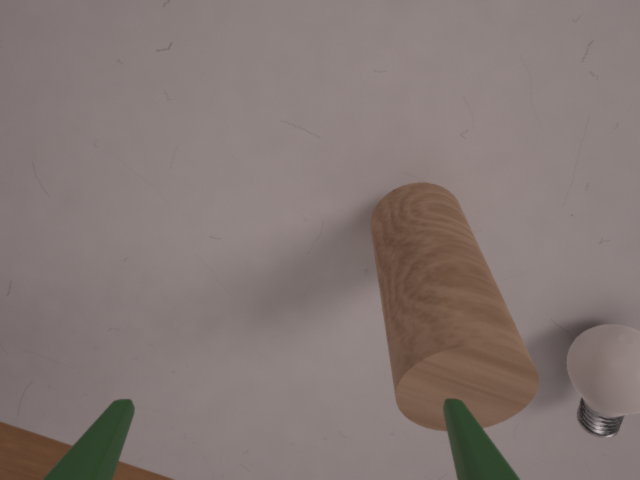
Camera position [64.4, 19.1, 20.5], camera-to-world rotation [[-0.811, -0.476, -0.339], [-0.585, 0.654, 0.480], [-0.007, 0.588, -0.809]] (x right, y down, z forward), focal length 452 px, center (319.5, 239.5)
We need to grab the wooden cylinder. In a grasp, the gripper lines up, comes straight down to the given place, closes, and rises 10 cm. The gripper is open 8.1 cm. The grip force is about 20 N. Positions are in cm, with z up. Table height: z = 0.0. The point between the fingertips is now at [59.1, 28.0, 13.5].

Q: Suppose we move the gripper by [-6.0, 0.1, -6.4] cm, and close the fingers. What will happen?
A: It's held firmly, and lifts cleanly.

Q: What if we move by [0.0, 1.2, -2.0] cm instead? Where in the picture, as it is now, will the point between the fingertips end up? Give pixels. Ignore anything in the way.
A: [271, 365]

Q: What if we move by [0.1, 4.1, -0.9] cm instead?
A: [217, 438]

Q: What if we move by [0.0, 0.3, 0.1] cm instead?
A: [281, 413]

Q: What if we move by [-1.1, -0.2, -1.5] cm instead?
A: [327, 369]

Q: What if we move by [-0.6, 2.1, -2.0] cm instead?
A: [271, 386]

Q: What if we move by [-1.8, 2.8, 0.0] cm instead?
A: [287, 470]

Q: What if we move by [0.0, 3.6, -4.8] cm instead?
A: [244, 338]
